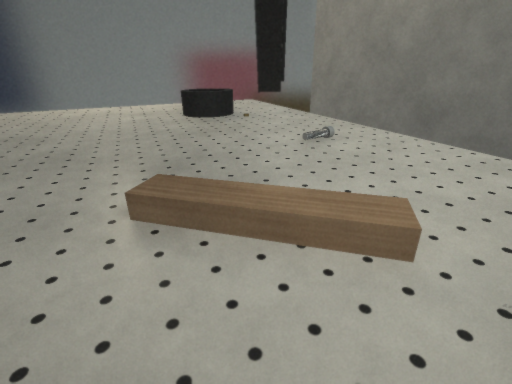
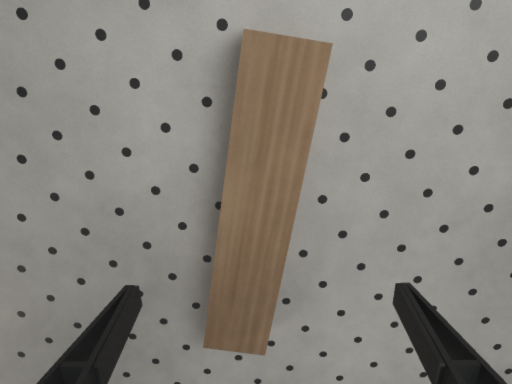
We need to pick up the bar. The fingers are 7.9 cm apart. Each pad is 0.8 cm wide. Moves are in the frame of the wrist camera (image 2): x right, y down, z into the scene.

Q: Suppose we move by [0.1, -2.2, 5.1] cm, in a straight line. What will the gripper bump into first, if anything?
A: Nothing
